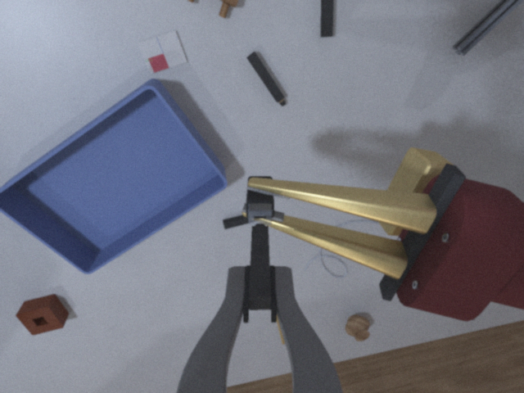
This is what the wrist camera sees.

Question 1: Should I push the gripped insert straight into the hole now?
Yes. It's lined up and straight, so guide it straight in.

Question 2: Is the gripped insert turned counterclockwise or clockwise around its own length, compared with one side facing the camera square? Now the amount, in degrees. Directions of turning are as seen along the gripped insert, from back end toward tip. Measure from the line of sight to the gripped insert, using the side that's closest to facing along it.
Hard to tell from this view: probably between 7° clockwise and 21° counterclockwise. I'd look again from closer, or from another side.

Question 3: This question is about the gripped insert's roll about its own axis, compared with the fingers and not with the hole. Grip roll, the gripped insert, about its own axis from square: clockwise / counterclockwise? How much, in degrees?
Can't tell exactly from this view: somewhere between 7° clockwise and 21° counterclockwise. I'd look again from closer, or from another side.
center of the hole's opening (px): (260, 218)
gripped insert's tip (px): (260, 224)
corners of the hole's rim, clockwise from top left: (254, 216), (265, 216), (265, 220), (254, 220)
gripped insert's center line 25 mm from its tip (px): (260, 255)
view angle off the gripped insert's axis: 34°
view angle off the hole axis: 33°
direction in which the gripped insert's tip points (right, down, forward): [-0.01, -0.51, 0.86]
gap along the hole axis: 5.8 mm
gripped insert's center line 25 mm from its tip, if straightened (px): (260, 255)
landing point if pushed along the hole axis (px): (260, 218)
